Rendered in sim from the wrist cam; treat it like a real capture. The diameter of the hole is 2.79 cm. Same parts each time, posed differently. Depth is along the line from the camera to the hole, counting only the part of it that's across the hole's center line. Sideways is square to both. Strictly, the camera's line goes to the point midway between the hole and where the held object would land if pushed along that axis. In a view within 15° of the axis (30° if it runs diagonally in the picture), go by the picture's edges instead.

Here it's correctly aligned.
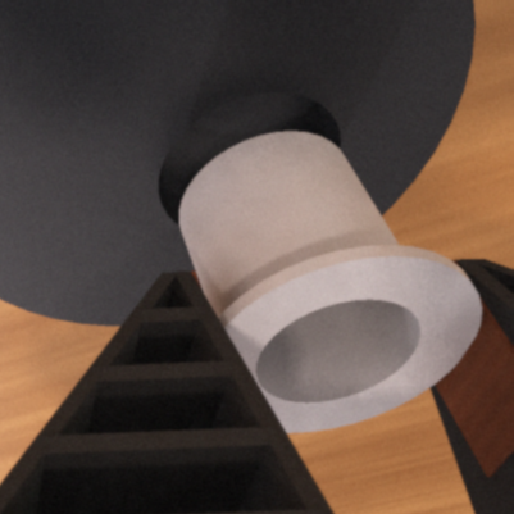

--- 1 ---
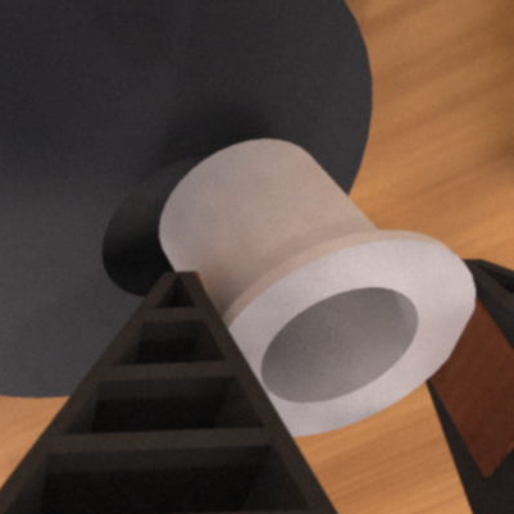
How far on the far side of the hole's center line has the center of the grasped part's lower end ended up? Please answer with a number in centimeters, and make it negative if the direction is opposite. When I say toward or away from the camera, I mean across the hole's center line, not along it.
-0.19

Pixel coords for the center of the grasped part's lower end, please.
(239, 211)

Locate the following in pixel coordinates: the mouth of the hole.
(183, 231)

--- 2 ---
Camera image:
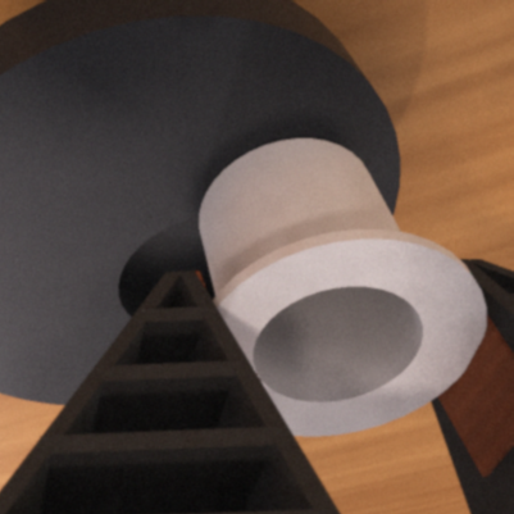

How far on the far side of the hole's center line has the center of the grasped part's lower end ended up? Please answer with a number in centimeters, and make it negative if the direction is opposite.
-1.13

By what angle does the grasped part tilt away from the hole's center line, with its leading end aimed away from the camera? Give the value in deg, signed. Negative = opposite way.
+9

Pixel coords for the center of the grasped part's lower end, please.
(283, 211)

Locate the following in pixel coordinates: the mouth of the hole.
(200, 277)

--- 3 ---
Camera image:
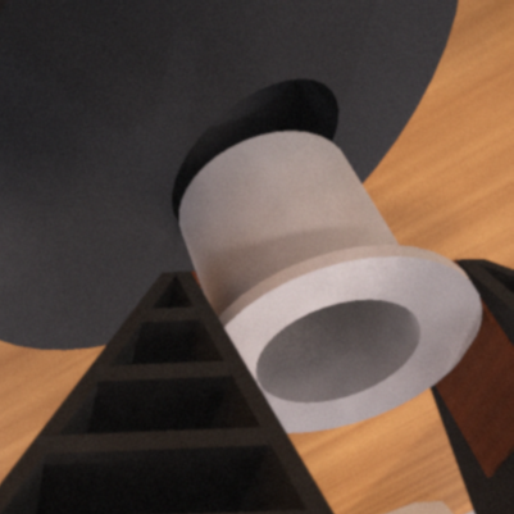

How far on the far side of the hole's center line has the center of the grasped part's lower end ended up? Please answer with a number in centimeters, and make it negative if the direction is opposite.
+0.32

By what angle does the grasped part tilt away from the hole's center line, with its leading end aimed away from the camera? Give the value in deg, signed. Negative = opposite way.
+14

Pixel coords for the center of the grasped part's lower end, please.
(262, 201)

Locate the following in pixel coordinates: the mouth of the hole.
(254, 162)

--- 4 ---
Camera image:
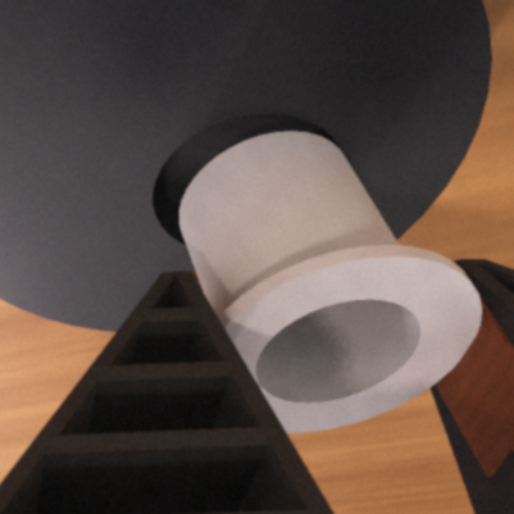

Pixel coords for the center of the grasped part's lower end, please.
(262, 201)

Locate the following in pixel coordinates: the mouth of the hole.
(245, 189)

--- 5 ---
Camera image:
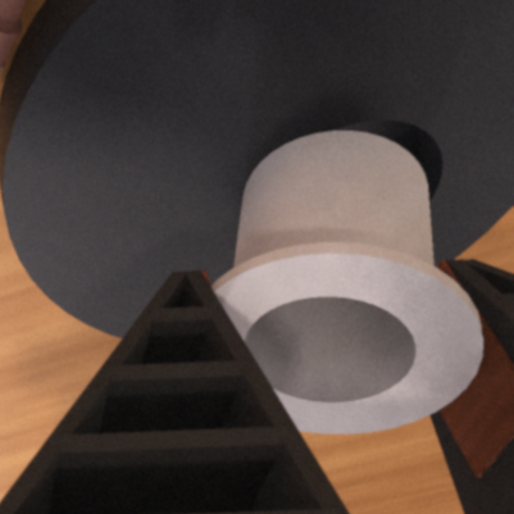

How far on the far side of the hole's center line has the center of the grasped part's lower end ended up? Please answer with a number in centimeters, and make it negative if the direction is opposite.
-0.56

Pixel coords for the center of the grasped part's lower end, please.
(331, 201)

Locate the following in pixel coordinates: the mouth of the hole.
(345, 196)

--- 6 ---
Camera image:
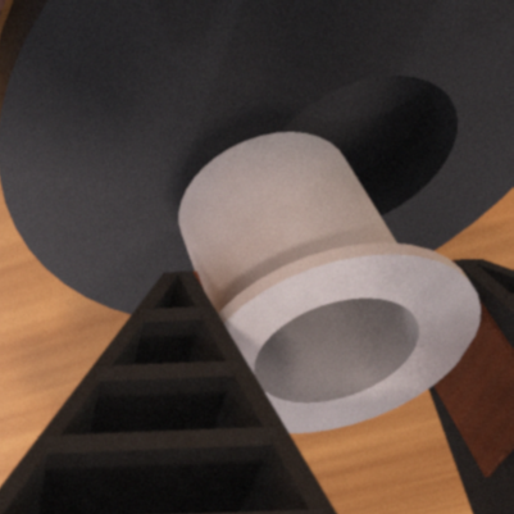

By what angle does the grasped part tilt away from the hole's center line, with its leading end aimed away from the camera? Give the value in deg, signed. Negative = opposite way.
+1

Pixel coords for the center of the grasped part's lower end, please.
(262, 202)

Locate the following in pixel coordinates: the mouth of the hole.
(356, 159)

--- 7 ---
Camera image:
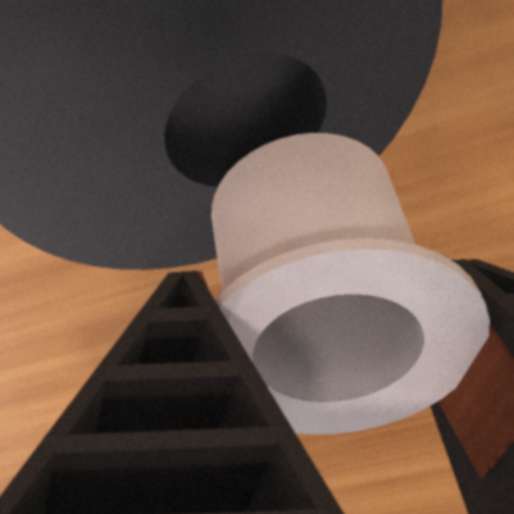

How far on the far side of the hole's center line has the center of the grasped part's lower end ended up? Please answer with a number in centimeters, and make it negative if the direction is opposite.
-0.45

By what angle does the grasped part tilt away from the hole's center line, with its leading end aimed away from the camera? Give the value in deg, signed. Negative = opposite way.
+5

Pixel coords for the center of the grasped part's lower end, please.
(298, 204)

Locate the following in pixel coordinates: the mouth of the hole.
(243, 124)
